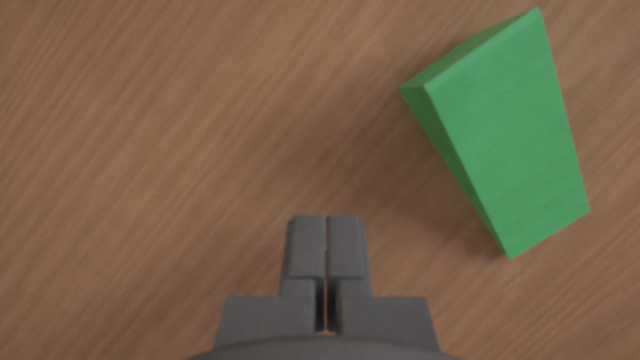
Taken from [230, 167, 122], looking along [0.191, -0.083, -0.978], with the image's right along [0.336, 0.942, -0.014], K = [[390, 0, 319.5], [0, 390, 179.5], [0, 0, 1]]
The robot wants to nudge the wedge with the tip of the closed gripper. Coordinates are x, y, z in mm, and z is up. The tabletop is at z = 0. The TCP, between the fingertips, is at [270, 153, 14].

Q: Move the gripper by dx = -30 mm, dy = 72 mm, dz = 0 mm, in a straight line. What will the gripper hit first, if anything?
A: The wedge

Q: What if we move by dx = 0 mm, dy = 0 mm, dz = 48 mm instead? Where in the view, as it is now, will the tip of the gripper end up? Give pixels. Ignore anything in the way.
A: [325, 344]
